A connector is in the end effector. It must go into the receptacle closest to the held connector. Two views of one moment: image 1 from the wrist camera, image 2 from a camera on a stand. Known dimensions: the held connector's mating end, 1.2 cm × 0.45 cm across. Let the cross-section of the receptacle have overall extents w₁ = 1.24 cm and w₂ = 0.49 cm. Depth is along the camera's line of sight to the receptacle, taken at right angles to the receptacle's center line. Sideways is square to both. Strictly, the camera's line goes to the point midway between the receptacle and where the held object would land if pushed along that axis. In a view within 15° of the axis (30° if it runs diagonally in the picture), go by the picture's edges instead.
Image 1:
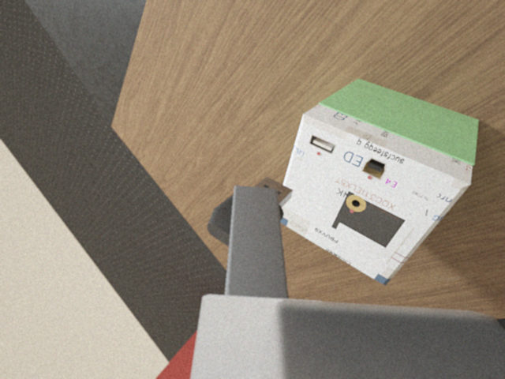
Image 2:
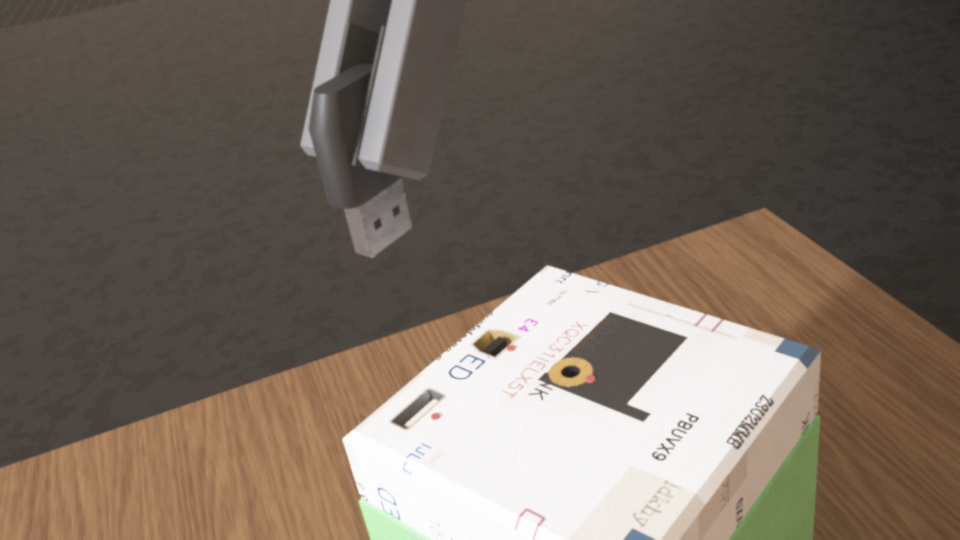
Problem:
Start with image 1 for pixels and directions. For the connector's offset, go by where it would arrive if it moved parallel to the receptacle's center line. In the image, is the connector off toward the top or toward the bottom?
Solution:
Bottom
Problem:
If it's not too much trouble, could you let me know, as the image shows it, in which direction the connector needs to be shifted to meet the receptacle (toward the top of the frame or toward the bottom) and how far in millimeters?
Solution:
Toward the top of the frame, 1.5 mm
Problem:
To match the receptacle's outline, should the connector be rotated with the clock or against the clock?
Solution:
with
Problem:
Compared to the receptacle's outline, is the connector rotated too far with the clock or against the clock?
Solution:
against
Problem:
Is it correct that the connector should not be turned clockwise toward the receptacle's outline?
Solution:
No
